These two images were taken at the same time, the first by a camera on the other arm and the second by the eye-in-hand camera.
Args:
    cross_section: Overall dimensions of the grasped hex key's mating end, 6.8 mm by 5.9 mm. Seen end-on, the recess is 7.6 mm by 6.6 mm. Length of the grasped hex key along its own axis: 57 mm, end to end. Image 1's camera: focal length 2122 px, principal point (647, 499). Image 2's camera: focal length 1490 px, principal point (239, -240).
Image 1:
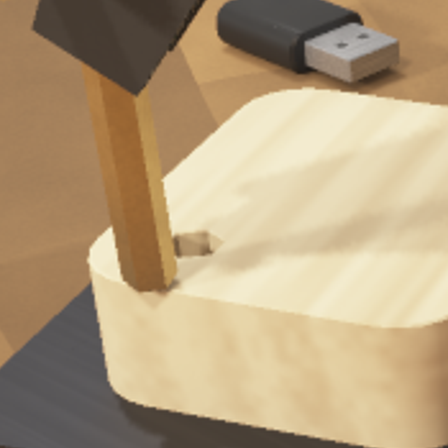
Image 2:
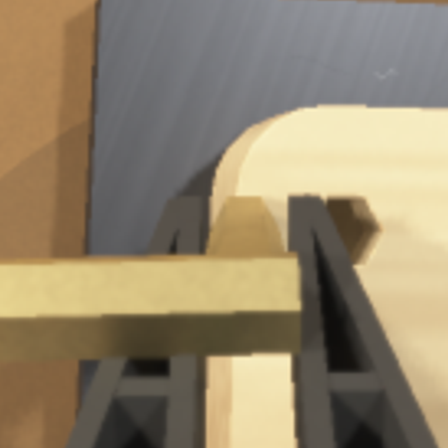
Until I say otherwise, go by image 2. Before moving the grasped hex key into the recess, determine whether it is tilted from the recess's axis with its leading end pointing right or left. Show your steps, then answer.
Leading end at (244, 226)
50 mm back along its center line: (246, 295)
If it were straight, that would be at (361, 237)
The difference has a component of 113.0 px left
At about 14.37 px/mm, that's 113.0 / 14.37 = 7.9 mm
Its back end leans asin(7.9 / 50) = 9° that way, so its leading end points right
Answer: right
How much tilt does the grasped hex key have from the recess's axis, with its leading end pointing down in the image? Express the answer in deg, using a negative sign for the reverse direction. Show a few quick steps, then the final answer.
Leading end at (244, 226)
50 mm back along its center line: (246, 295)
If it were straight, that would be at (361, 237)
The difference has a component of 57.6 px down in the image
At about 15.46 px/mm, that's 57.6 / 15.46 = 3.7 mm
Its back end leans asin(3.7 / 50) = 4° that way, so its leading end points up in the image
Answer: -4
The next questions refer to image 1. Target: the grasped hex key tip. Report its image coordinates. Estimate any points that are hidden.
(150, 278)
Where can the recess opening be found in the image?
(193, 243)
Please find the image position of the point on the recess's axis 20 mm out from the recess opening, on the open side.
(173, 96)
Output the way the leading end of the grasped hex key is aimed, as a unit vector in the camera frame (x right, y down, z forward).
[-0.03, 0.70, 0.71]
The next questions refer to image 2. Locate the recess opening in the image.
(346, 231)
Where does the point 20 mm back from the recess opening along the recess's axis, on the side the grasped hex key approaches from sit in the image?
(397, 235)
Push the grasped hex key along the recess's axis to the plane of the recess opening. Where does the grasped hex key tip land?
(243, 226)
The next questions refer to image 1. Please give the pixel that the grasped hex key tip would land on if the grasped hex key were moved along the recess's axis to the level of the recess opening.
(151, 282)
